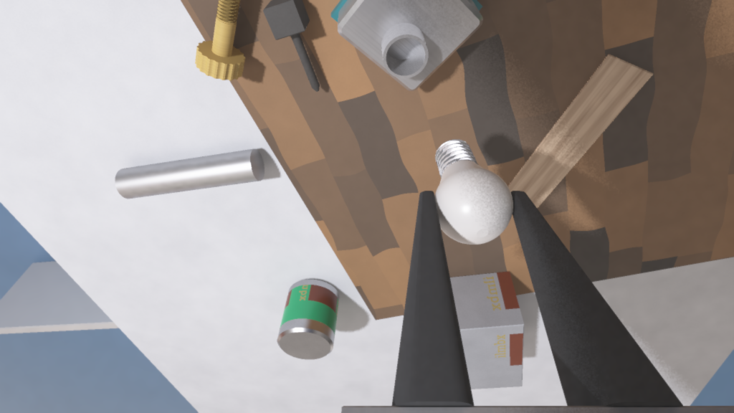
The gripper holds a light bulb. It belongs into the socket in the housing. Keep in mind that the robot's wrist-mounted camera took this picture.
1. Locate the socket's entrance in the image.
(405, 57)

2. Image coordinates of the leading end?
(452, 153)

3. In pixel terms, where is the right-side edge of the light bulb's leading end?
(469, 148)

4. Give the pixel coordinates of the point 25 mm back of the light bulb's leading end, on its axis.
(465, 188)

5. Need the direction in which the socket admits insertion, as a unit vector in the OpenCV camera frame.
[-0.03, -0.70, 0.72]

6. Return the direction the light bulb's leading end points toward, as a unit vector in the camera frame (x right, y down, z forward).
[-0.06, -0.67, 0.74]

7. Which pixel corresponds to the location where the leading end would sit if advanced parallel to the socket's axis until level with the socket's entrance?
(442, 118)

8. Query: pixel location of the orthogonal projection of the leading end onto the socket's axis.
(412, 89)

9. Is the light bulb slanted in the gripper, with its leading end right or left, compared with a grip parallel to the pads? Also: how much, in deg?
3° left

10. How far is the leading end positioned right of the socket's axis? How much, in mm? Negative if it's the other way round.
10

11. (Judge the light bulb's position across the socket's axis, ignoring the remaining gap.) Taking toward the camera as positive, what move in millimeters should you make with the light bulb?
38 mm

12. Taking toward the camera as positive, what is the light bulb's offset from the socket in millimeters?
-38 mm

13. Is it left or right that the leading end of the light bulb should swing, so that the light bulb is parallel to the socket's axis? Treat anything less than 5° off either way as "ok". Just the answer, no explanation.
ok

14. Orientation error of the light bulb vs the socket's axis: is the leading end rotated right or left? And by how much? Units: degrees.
3° left
